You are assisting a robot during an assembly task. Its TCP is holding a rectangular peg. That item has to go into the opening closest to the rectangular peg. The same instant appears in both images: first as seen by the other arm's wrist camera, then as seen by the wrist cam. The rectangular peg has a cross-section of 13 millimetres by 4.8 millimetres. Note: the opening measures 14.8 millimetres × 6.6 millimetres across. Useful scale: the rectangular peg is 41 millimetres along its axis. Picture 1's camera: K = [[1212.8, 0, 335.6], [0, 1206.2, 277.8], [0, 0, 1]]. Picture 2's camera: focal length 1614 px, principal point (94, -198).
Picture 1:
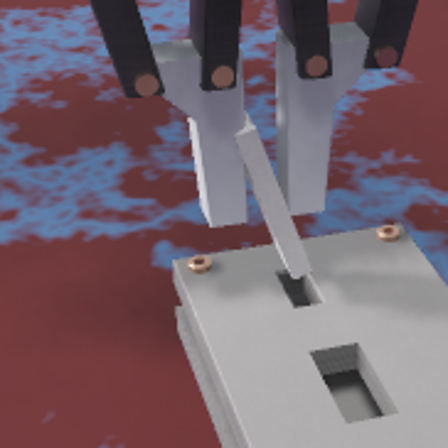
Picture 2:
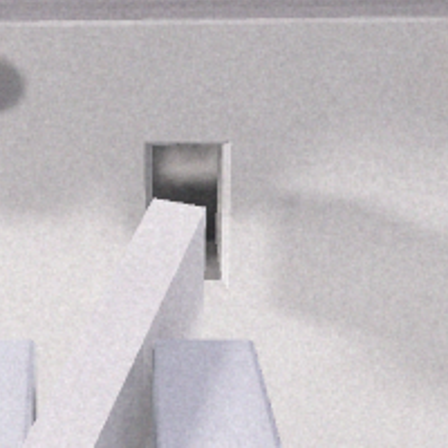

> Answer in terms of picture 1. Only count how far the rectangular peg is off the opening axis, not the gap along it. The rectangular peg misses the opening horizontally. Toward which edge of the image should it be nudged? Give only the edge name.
right
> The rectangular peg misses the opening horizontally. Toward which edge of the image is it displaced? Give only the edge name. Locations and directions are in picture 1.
left
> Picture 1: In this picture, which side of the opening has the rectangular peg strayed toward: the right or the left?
It has strayed toward the left.
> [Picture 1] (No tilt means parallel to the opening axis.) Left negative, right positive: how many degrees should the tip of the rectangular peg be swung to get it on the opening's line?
-17°
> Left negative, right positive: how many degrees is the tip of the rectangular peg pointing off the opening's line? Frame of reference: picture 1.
17°
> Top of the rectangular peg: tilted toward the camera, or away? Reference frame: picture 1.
Toward
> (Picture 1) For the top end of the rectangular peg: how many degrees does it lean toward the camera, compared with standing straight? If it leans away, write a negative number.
+5°
